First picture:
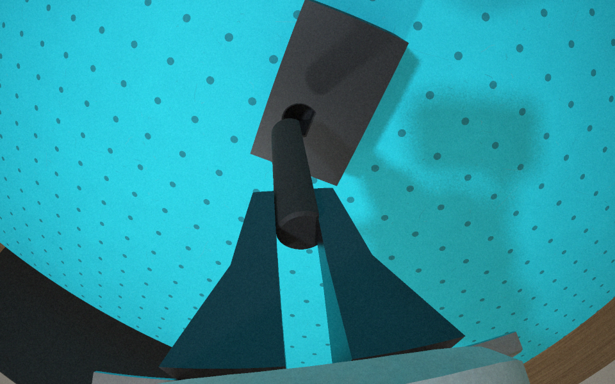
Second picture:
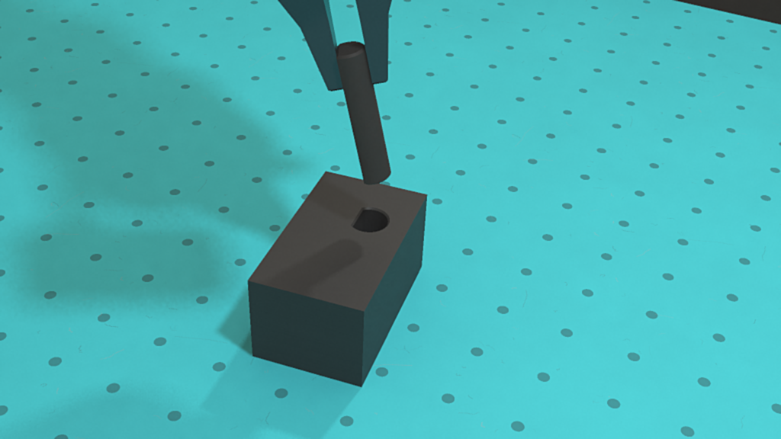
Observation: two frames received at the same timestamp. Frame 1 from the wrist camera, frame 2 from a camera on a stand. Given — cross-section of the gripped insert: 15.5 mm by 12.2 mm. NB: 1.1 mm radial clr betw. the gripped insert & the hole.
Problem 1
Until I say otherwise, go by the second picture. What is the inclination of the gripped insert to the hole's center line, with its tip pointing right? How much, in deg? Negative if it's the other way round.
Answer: 12

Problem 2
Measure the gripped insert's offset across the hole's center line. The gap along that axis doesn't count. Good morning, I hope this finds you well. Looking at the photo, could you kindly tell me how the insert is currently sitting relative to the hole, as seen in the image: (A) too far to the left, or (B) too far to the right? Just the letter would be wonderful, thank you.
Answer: B

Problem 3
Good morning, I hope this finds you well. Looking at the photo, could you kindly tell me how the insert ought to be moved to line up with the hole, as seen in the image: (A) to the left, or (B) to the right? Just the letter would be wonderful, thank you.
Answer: A

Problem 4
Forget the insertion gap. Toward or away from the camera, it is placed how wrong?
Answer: Too much toward the camera

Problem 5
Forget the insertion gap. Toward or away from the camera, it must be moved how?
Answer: Away from the camera

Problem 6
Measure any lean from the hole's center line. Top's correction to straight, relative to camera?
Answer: 4° toward the camera.

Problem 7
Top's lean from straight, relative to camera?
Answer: 4° away from the camera.

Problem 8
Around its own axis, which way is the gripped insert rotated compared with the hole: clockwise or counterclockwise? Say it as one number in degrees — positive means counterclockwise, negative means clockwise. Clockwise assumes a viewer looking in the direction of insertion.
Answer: 20

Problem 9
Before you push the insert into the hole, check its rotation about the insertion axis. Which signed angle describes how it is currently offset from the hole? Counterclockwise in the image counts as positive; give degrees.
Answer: +20°
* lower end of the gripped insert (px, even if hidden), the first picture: (288, 133)
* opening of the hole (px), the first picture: (299, 120)
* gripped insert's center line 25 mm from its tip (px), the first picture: (293, 163)
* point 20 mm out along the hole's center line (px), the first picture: (294, 136)
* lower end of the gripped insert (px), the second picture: (374, 176)
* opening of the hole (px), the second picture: (369, 219)
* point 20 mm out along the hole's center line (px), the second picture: (370, 184)
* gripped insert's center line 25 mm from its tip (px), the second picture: (363, 127)
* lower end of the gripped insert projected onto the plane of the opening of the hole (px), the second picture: (372, 225)
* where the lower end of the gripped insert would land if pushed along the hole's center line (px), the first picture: (296, 112)
